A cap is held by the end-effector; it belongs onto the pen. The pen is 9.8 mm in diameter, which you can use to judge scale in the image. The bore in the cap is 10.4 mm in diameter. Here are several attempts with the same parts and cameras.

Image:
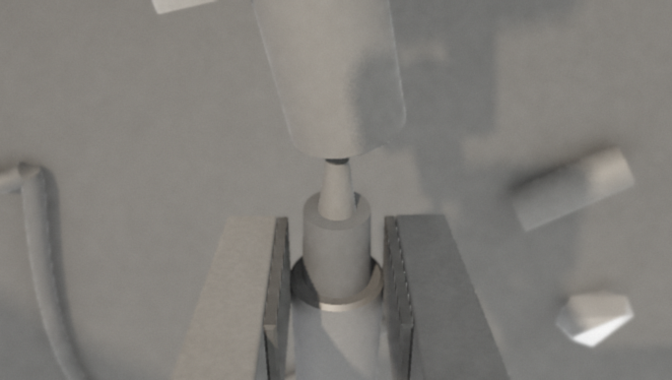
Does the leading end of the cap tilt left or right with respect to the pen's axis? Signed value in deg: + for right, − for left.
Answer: +12

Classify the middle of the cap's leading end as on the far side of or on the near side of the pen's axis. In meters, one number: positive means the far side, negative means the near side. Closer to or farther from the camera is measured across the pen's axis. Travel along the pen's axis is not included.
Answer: -0.0007

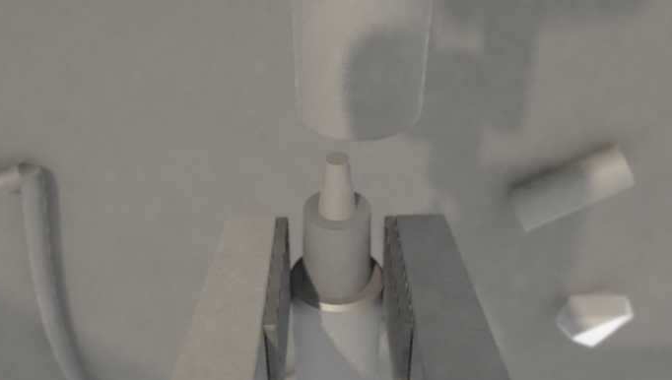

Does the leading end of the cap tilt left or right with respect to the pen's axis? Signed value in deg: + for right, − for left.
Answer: 0

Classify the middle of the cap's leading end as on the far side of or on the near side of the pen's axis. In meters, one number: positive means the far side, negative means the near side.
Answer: -0.0032

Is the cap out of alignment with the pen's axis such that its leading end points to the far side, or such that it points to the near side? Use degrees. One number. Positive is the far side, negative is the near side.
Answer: 0

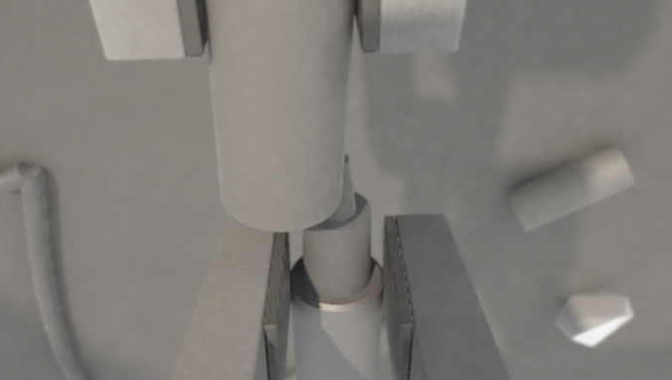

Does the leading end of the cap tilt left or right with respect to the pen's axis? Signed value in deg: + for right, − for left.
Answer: -3

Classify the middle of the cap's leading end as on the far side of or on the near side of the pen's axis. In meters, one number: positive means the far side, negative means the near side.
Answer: -0.0075

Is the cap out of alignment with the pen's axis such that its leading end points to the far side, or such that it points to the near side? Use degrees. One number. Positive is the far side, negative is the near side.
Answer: +2

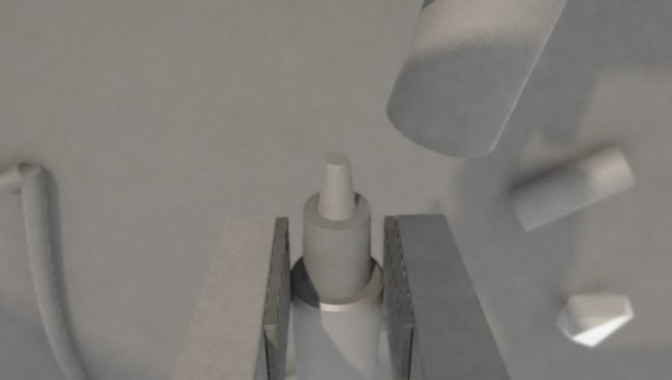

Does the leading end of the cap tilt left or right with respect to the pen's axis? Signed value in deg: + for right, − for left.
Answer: -15

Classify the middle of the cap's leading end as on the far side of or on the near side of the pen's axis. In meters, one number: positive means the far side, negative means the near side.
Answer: +0.0016

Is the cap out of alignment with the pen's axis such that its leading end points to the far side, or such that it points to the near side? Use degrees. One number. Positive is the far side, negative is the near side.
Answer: -3

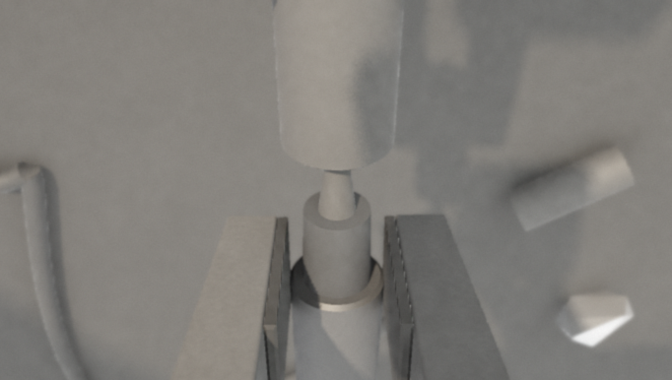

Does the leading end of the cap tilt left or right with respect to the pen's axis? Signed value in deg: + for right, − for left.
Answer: 0

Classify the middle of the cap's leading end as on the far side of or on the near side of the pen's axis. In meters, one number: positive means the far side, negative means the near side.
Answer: 0.0000

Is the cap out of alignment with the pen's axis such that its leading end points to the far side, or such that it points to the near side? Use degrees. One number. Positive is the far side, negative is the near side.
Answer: 0

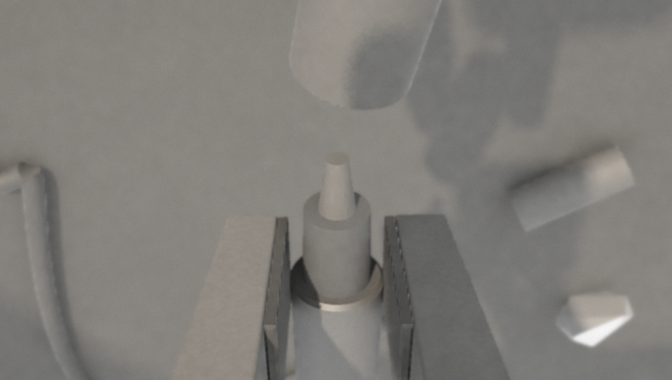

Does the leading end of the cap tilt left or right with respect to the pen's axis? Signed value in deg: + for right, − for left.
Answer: -11

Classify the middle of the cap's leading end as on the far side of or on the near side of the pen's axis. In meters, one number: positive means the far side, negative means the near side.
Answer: -0.0010

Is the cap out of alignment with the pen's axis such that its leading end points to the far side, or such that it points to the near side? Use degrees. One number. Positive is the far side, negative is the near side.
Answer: +11

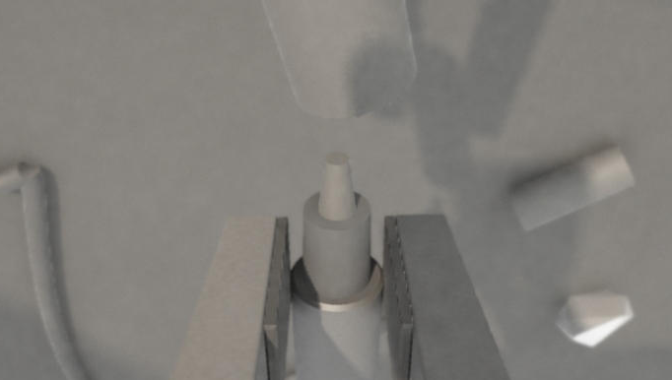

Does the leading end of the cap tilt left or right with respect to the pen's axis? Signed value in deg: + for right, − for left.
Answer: +14

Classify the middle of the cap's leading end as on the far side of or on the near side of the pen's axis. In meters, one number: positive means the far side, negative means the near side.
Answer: -0.0013

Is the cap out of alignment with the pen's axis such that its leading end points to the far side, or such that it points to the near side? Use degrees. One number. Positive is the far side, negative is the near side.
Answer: +6

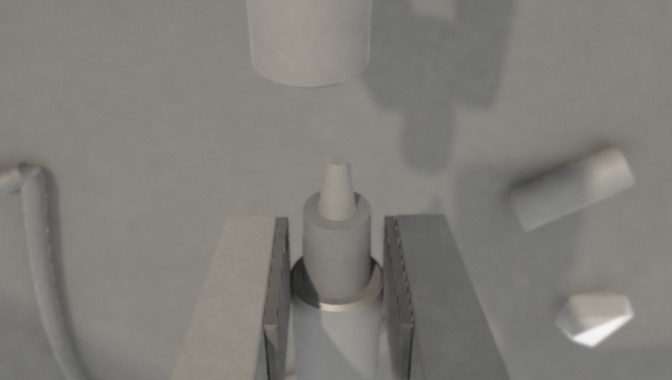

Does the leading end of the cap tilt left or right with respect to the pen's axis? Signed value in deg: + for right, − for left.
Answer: 0

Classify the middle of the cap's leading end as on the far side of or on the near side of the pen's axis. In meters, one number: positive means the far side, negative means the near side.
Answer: +0.0040

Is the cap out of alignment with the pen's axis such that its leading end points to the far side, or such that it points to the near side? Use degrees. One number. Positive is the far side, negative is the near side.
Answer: +2
